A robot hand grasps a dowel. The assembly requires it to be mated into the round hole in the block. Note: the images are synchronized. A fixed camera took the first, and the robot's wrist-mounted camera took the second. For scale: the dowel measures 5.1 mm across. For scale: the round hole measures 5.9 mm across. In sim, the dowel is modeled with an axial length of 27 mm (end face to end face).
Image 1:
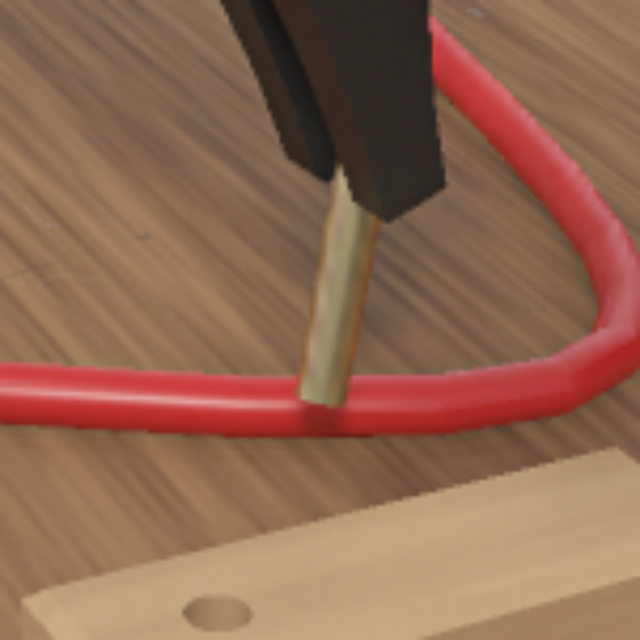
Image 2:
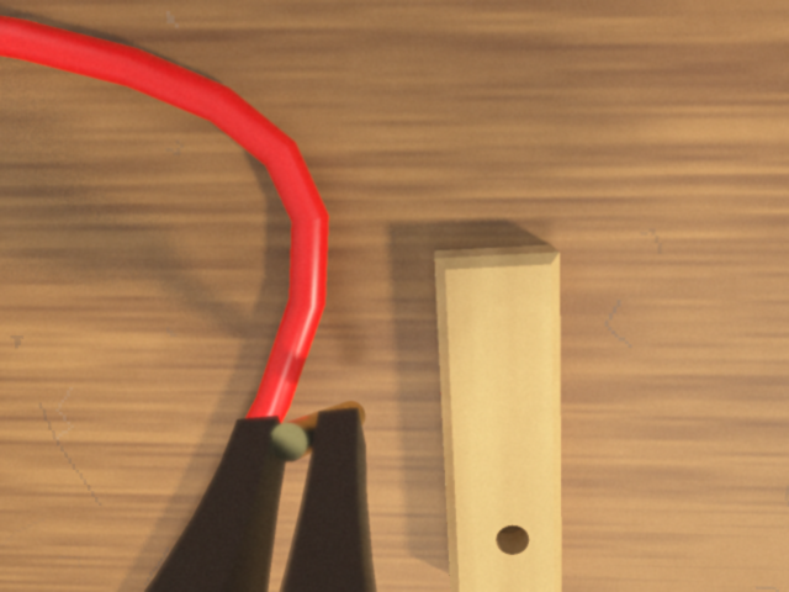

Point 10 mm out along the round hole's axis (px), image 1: (219, 512)
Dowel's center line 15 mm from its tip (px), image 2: (320, 428)
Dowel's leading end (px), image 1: (320, 399)
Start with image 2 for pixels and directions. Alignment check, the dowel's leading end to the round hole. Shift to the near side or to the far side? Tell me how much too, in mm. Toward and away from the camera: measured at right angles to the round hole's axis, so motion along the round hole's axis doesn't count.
24.7 mm to the far side
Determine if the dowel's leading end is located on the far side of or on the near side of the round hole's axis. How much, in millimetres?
24.7 mm to the near side
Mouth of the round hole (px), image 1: (217, 613)
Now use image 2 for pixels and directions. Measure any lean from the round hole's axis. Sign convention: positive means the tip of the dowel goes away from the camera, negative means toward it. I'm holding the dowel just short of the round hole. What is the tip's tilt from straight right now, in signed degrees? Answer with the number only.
16
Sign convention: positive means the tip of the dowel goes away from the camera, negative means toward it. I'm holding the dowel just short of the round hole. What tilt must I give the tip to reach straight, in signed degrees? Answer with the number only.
-16
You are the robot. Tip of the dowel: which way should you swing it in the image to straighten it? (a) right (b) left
b
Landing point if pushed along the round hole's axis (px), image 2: (352, 411)
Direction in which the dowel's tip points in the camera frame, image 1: [-0.21, 0.91, 0.36]
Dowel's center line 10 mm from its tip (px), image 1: (339, 296)
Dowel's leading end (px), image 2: (351, 415)
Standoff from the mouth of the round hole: 2.1 mm
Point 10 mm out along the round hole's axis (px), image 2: (519, 574)
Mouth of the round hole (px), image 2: (512, 540)
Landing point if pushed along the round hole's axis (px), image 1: (319, 418)
